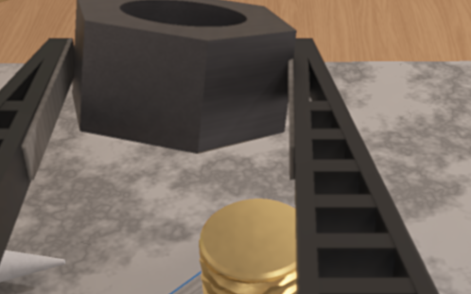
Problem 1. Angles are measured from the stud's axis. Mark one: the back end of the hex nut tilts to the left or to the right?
right
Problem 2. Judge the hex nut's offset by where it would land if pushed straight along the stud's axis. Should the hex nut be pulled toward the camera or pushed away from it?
pulled
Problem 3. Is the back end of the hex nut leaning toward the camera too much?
No
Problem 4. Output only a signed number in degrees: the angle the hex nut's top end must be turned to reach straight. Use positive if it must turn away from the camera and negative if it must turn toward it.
-17
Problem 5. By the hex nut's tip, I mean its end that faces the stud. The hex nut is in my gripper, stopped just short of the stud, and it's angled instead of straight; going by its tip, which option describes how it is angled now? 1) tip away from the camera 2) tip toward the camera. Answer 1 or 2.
2
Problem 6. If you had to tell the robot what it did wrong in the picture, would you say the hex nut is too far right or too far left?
I'd say it's too far left.
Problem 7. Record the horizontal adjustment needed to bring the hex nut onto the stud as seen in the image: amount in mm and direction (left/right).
12.2 mm right
